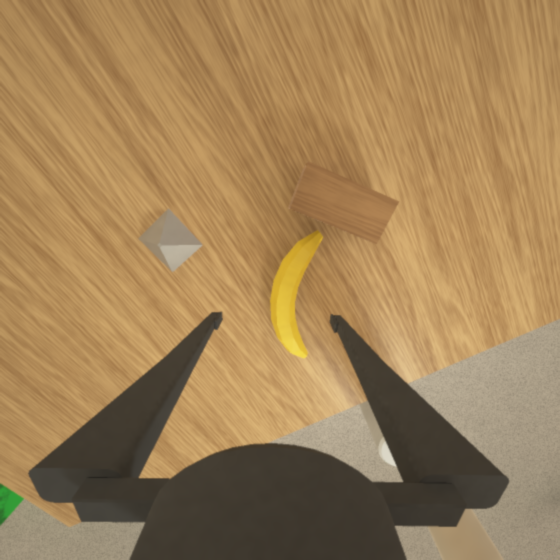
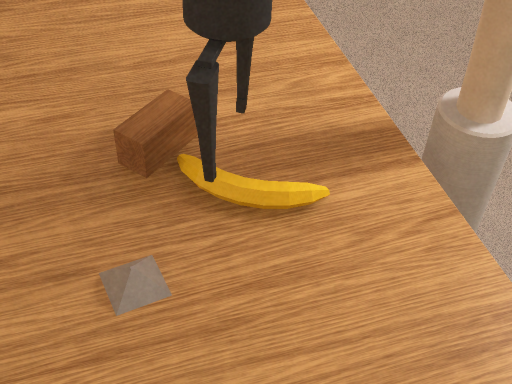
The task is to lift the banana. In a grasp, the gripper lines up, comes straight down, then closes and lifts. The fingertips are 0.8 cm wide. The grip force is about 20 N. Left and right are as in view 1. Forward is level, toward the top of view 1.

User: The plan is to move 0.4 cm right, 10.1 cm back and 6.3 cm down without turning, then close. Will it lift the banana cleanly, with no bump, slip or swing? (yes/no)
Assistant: no

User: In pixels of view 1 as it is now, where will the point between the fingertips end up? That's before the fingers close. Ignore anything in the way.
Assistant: (280, 364)
